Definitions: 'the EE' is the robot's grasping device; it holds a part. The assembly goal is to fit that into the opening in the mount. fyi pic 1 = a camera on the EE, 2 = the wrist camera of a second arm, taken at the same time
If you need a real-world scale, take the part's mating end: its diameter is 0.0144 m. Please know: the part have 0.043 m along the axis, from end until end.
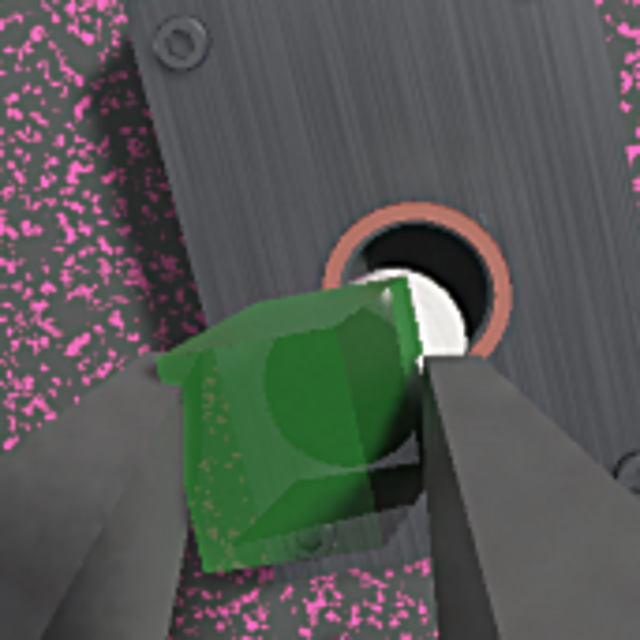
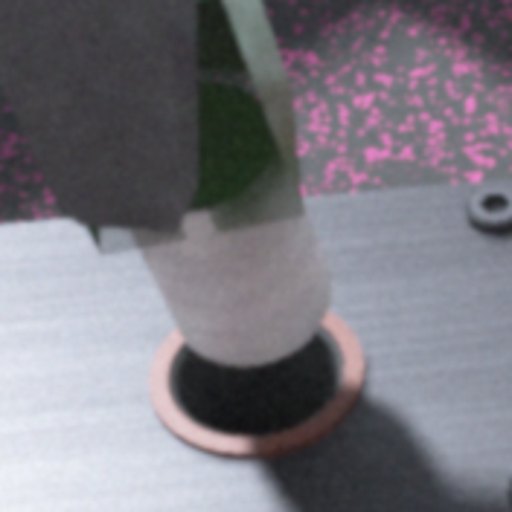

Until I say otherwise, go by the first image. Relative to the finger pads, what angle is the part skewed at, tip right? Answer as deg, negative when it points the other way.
14

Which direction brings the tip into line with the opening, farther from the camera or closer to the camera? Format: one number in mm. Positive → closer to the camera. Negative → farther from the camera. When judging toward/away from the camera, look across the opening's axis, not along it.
2

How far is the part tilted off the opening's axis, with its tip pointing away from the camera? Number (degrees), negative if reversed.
4
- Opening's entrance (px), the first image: [416, 295]
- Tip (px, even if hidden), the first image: [395, 339]
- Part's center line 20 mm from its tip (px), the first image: [346, 383]
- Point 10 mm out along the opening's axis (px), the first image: [408, 323]
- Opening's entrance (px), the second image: [256, 371]
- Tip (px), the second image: [256, 303]
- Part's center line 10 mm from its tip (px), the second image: [226, 234]
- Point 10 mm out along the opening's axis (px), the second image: [242, 298]
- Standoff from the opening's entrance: 11 mm
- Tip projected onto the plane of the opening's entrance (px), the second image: [270, 381]
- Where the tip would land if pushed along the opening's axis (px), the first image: [405, 309]

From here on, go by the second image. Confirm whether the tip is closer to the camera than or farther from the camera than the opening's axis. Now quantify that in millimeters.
2 mm closer

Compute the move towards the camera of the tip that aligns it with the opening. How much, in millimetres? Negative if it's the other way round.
-2
